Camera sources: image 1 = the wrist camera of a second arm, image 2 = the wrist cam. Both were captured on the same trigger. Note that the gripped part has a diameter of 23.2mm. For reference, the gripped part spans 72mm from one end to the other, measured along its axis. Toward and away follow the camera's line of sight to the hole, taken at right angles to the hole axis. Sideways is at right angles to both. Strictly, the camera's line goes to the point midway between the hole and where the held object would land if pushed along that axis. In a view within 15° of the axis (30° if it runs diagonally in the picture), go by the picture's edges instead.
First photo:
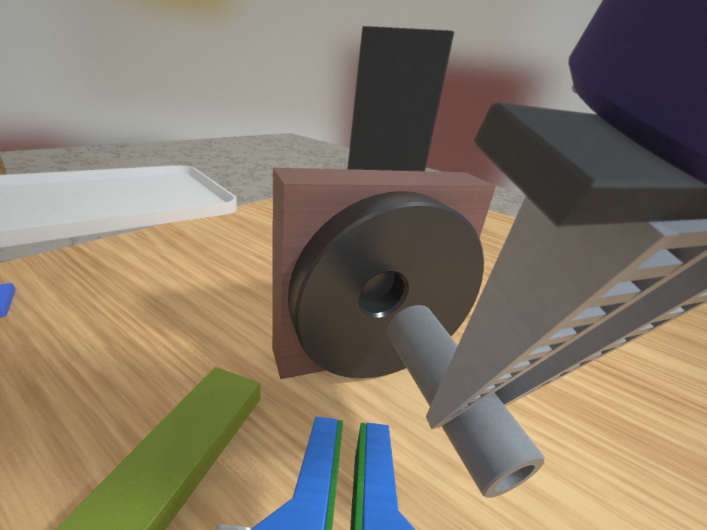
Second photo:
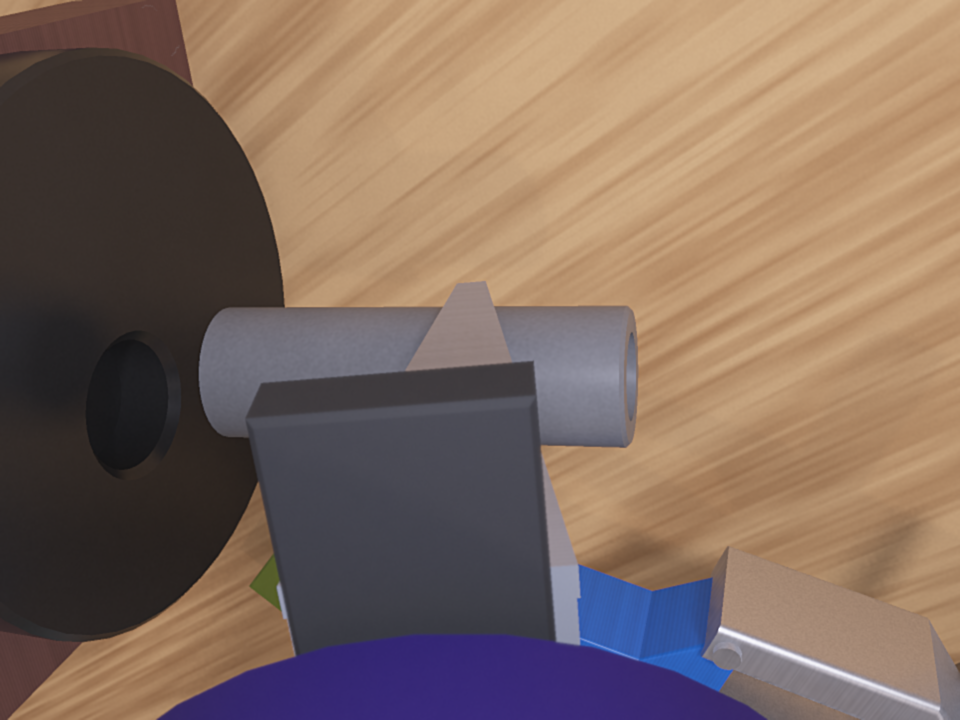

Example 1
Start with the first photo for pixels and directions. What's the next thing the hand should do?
Tilt the gripped part's tail end 3° right and 4° towards the camera, pivoting on its tip. Move the gripped part 1 mm left and 7 mm towards the camera. Then guide it straight in.
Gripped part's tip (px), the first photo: (409, 324)
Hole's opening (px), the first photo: (384, 295)
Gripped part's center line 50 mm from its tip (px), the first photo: (474, 418)
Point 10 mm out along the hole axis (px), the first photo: (393, 306)
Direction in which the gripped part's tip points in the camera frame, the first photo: [-0.35, -0.57, 0.74]
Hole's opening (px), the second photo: (136, 405)
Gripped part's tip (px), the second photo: (231, 372)
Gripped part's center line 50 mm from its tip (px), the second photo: (502, 375)
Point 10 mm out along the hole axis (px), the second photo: (183, 409)
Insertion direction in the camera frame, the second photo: [-0.94, -0.05, 0.33]
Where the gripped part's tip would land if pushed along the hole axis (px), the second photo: (146, 366)
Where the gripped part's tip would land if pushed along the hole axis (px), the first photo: (392, 302)

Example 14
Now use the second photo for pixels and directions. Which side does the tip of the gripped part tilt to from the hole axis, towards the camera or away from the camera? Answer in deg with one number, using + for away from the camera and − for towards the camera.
-5

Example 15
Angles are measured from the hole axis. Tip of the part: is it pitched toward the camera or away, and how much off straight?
Toward, 5°
